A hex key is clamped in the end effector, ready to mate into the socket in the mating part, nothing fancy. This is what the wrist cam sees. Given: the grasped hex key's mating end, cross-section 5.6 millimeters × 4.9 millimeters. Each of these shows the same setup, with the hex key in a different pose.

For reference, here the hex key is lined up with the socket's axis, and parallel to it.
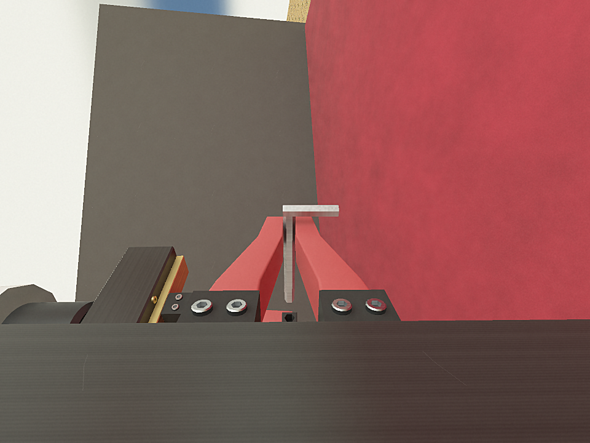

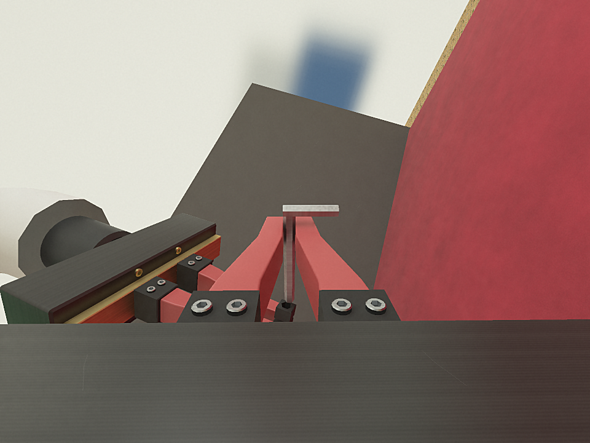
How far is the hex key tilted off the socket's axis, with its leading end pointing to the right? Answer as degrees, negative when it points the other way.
8
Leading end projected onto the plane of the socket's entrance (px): (288, 302)

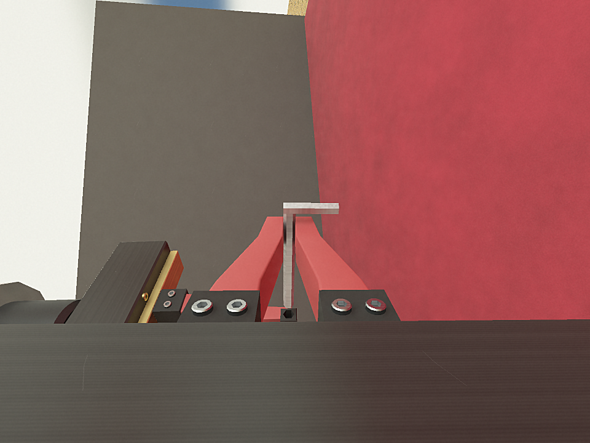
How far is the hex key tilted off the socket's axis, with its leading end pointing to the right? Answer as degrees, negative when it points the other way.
-2
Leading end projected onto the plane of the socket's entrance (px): (288, 311)

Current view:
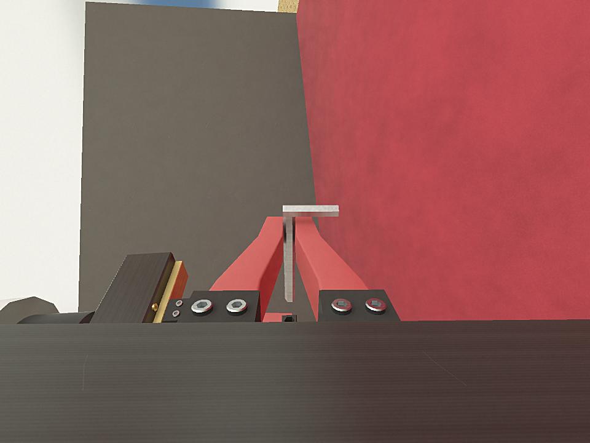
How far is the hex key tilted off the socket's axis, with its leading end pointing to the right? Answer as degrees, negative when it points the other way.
-1
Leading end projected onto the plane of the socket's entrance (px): (290, 319)

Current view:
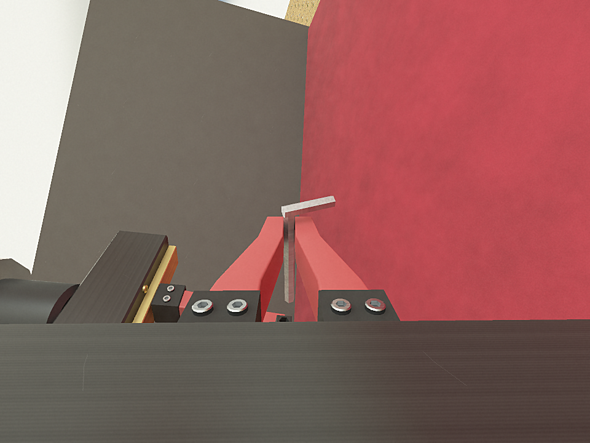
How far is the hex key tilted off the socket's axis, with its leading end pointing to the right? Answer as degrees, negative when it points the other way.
9
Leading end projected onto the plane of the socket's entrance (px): (284, 321)

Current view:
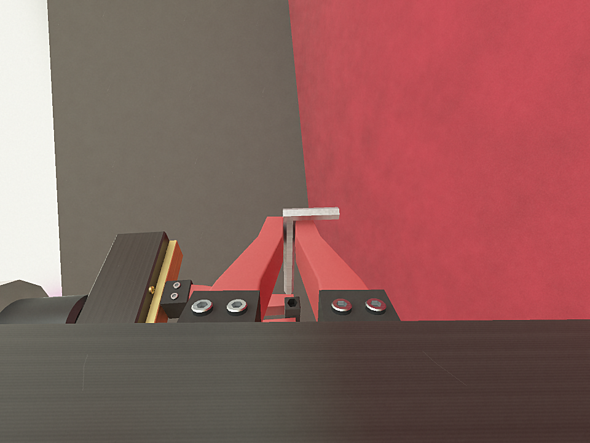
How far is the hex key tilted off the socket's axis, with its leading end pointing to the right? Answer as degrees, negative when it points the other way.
0
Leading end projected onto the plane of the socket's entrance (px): (288, 300)

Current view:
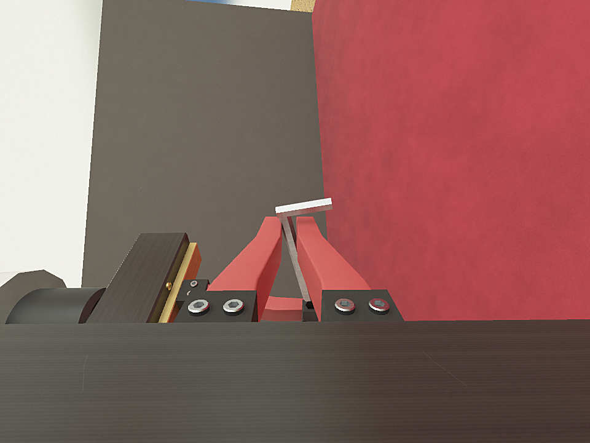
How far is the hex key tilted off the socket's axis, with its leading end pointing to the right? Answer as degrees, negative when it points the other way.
12
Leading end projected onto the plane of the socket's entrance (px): (307, 304)
